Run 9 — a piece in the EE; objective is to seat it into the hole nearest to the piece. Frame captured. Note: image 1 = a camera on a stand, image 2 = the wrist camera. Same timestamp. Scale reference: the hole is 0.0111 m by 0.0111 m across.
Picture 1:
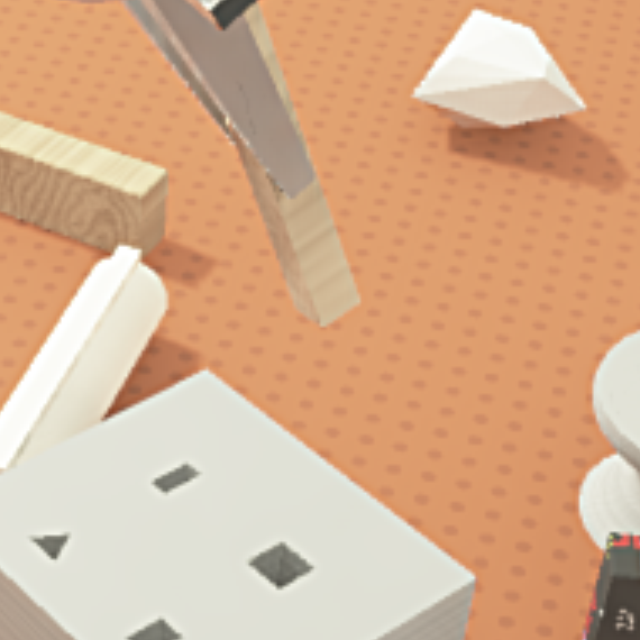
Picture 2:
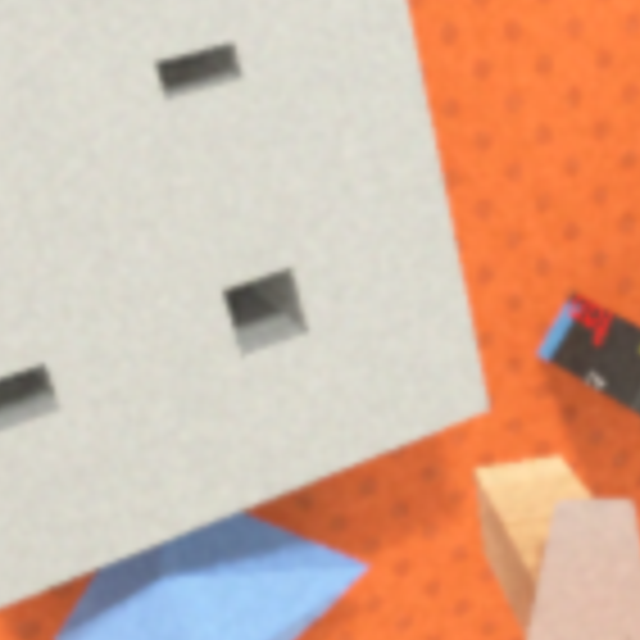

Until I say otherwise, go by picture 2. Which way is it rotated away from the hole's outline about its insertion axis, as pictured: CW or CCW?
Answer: CW
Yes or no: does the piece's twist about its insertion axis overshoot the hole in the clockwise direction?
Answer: Yes
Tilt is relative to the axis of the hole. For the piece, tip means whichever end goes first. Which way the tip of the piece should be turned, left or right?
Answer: It should be turned to the left.
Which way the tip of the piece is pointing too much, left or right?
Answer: It points too much to the right.
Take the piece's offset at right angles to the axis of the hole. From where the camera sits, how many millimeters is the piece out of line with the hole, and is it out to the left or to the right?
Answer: 2.8 mm, to the right
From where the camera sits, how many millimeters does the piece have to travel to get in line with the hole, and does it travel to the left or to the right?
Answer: 2.8 mm, to the left
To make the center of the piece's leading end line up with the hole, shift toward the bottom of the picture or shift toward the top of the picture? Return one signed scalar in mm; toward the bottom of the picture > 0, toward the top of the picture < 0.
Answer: -1.8
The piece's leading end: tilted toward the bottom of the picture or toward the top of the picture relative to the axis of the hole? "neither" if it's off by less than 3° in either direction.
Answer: down
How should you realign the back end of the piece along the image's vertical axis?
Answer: Tilt it down
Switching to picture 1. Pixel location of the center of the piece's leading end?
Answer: (328, 306)
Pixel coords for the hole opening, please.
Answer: (280, 565)
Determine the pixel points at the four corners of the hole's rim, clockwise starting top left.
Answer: (246, 561), (282, 541), (315, 568), (279, 589)
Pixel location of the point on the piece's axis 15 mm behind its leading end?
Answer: (308, 251)
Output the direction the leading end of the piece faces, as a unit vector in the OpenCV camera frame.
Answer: [0.36, 0.69, 0.62]
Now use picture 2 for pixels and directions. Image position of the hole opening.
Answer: (266, 312)
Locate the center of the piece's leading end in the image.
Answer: (521, 503)
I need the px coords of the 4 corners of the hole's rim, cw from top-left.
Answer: (222, 290), (291, 267), (309, 333), (242, 357)
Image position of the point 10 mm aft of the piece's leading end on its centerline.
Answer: (537, 529)
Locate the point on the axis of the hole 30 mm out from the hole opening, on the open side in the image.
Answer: (343, 372)
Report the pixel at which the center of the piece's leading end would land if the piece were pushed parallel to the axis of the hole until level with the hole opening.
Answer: (285, 320)
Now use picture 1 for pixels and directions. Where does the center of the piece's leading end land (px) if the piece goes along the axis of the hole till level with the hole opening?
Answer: (295, 565)
